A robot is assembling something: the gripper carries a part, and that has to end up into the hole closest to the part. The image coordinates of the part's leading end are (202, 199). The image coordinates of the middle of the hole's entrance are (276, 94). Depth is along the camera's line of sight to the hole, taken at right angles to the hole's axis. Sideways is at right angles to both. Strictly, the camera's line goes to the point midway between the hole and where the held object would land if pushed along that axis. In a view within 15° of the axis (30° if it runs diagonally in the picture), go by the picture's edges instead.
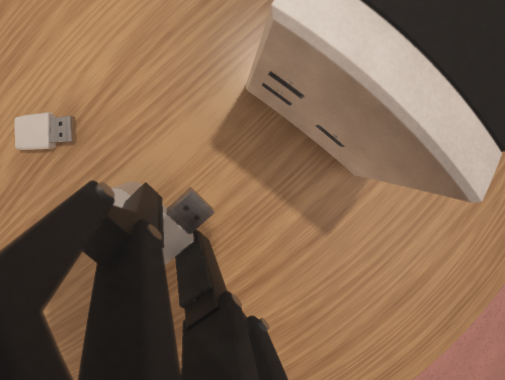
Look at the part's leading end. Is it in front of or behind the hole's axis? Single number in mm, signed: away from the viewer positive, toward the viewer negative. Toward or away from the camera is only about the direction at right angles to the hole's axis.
0.1
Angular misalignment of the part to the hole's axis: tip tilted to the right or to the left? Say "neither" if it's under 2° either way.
Right
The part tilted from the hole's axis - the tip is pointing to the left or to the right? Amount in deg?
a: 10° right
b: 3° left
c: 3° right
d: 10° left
a
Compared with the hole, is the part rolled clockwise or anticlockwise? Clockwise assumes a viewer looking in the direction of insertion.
Clockwise
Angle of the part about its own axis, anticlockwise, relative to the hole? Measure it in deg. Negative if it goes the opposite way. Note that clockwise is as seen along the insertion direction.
-18
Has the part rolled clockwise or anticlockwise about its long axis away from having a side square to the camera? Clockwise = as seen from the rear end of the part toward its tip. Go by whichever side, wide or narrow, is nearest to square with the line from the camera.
Clockwise
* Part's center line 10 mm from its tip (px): (181, 218)
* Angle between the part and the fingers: 90°
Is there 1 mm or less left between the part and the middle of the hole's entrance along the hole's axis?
No
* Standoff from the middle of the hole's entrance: 44.4 mm
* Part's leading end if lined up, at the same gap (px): (202, 199)
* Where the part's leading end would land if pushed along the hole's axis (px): (277, 94)
